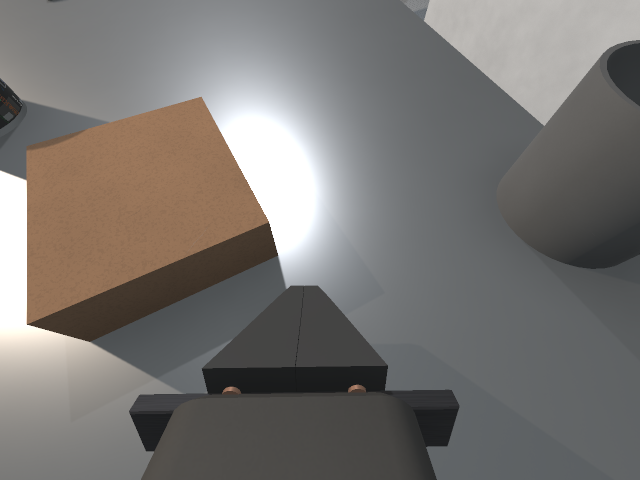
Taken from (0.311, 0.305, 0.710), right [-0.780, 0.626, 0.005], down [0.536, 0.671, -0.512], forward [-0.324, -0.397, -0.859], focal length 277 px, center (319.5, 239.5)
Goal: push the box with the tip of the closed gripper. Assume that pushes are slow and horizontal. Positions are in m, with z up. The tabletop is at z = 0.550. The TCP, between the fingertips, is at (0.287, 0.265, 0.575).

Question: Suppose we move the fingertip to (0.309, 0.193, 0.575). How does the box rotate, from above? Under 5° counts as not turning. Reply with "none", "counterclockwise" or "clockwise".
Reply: none
